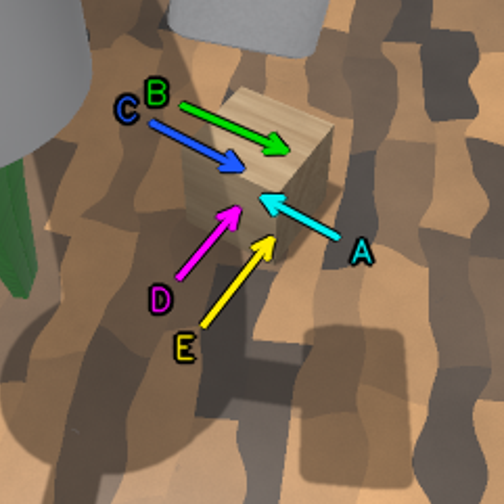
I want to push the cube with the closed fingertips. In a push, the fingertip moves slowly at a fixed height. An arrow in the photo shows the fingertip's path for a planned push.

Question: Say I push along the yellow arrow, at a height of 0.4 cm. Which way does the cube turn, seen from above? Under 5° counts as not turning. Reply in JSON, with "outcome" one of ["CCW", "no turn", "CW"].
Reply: {"outcome": "CCW"}
